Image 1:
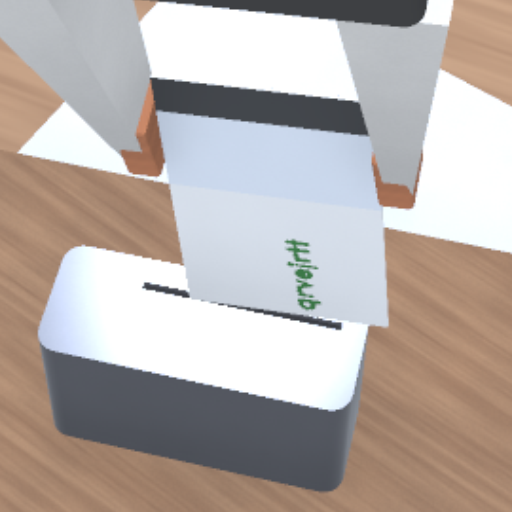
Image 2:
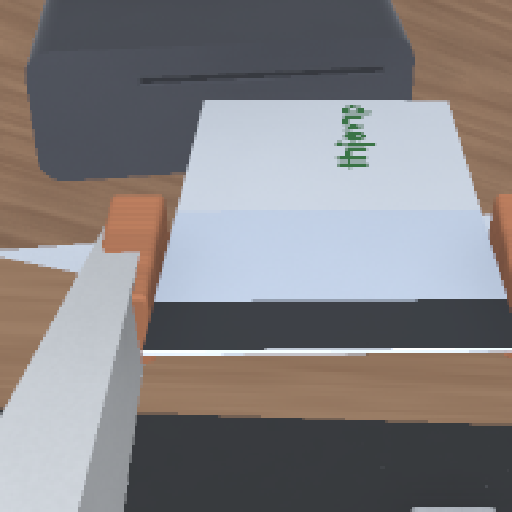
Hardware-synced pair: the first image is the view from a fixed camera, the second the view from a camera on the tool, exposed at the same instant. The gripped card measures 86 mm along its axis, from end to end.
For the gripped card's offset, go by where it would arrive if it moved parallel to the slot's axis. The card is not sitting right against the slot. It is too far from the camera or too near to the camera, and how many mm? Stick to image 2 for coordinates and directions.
Too far from the camera, by 5 mm.
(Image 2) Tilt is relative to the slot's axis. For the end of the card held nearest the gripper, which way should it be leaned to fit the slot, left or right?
right
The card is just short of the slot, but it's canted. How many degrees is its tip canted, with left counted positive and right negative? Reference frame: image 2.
-5.7°
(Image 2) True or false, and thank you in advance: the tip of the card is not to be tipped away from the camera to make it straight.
True
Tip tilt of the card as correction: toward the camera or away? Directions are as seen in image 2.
As correction, the tip should be tilted 6.9° toward the camera.
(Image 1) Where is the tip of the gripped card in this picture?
(288, 312)
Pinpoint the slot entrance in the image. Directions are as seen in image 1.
(241, 305)
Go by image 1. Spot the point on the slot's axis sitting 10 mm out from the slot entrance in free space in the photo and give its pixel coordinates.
(242, 287)
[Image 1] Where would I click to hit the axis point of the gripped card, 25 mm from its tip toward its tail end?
(281, 253)
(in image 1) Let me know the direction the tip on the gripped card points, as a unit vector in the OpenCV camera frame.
[0.08, 0.69, 0.72]
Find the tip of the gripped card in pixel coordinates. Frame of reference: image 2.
(326, 101)
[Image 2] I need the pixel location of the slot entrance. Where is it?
(264, 76)
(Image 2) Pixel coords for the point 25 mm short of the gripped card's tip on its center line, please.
(328, 153)
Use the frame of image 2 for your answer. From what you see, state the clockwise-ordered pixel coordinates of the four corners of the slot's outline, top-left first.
(145, 79), (378, 68), (378, 73), (145, 84)
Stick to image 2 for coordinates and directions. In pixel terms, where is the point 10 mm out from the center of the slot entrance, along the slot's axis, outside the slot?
(267, 98)
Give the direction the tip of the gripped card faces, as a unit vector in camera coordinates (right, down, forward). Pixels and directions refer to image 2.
[-0.05, -0.39, 0.92]
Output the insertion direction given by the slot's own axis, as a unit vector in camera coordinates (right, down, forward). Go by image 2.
[-0.16, -0.48, 0.86]
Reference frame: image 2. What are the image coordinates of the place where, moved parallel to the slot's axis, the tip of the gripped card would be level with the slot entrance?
(322, 85)
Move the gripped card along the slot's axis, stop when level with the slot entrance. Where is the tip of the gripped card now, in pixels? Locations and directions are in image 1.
(287, 325)
